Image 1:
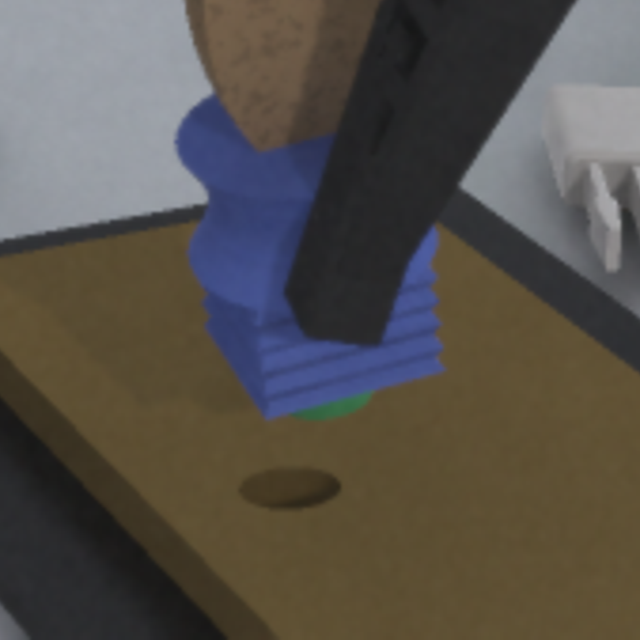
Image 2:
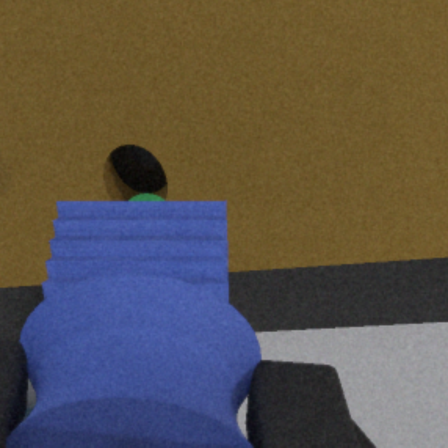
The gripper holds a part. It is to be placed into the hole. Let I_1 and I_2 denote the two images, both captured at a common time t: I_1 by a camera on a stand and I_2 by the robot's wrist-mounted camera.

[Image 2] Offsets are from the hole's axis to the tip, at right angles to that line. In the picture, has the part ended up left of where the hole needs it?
No

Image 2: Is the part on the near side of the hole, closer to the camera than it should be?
Yes

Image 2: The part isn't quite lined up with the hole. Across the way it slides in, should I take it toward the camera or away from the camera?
away

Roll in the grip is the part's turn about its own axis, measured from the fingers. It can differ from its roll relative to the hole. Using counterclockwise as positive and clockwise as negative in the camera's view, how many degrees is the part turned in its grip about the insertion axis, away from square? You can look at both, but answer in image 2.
+6°

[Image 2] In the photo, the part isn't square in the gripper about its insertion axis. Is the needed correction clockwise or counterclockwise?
Clockwise

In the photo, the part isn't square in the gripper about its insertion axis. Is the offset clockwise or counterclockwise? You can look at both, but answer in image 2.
Counterclockwise

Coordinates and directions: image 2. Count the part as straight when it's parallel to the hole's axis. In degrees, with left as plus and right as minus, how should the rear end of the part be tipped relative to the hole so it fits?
+7°

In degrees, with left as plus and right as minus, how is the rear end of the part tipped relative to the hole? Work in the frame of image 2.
-7°

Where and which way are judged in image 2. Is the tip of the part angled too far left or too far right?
Too far left

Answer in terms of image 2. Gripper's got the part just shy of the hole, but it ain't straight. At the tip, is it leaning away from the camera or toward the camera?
Toward

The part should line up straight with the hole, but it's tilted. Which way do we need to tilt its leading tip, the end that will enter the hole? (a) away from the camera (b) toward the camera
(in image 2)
a

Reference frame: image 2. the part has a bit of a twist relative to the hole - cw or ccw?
cw

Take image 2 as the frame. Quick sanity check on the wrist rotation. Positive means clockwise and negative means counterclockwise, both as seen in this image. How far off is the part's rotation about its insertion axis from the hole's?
9°

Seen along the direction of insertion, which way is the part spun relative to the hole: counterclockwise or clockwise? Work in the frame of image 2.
It's spun clockwise.
